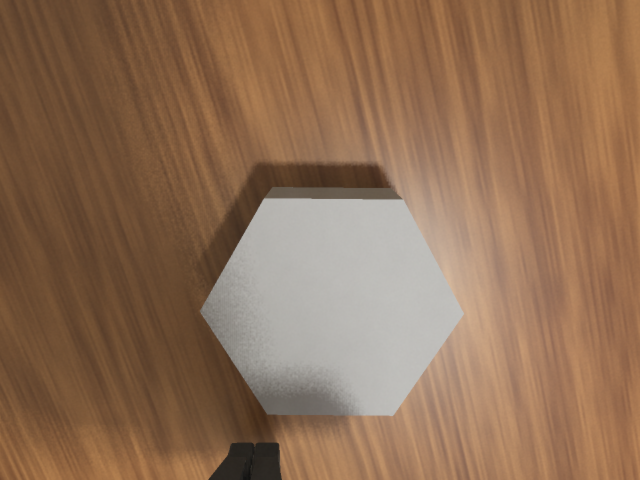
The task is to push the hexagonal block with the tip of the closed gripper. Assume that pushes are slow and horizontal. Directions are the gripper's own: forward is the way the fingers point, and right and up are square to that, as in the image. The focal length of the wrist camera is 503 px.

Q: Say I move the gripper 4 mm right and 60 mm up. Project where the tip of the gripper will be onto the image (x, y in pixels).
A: (262, 289)

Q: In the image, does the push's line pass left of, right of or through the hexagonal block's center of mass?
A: Left of it

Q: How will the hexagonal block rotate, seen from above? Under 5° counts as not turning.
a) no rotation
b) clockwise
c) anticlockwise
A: b

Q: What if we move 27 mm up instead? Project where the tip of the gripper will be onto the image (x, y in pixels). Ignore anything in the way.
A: (252, 385)

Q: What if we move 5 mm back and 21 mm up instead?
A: (251, 411)
